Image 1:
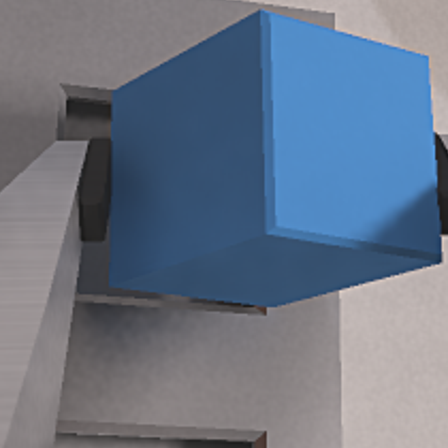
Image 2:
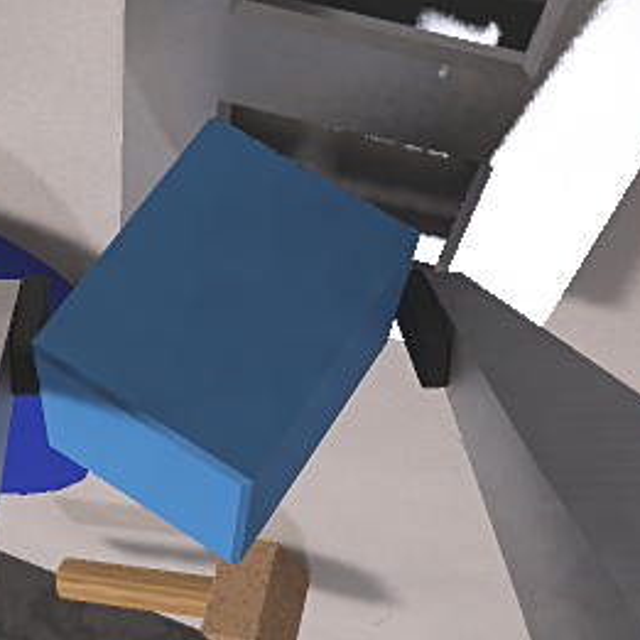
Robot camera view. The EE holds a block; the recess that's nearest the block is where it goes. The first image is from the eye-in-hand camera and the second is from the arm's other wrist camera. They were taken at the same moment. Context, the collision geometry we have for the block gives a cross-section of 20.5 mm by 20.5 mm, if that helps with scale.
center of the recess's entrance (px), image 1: (162, 198)
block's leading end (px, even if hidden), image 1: (190, 202)
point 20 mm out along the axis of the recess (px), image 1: (212, 140)
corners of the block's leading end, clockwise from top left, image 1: (113, 99), (261, 131), (265, 302), (111, 282)
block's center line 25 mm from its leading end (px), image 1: (345, 141)
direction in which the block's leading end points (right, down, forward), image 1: [-0.58, 0.28, 0.77]
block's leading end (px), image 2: (306, 229)
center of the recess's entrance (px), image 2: (336, 201)
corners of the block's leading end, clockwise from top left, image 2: (220, 119), (416, 229), (385, 331), (212, 229)
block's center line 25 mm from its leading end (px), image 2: (148, 447)
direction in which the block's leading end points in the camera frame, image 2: [0.56, -0.72, 0.40]
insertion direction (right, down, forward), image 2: [0.25, -0.85, 0.46]
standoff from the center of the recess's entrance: 4.5 mm
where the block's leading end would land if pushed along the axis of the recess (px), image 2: (316, 188)
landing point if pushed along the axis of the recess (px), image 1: (180, 213)

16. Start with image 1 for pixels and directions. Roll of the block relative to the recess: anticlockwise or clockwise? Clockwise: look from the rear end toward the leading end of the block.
anticlockwise

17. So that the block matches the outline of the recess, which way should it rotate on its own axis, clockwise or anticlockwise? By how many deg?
clockwise, 2°

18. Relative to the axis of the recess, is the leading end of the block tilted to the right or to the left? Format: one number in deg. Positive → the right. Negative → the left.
-19

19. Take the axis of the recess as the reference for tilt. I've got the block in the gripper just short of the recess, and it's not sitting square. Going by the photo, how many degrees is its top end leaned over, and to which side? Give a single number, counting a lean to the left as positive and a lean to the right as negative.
-19°

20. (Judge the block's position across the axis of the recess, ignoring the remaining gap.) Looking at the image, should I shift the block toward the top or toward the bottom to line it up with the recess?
Shift it toward the top of the image.

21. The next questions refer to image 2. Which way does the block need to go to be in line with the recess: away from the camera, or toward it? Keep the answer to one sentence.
It needs to go away from the camera.

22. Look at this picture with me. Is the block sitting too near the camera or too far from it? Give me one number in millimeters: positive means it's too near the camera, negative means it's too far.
+1.5 mm
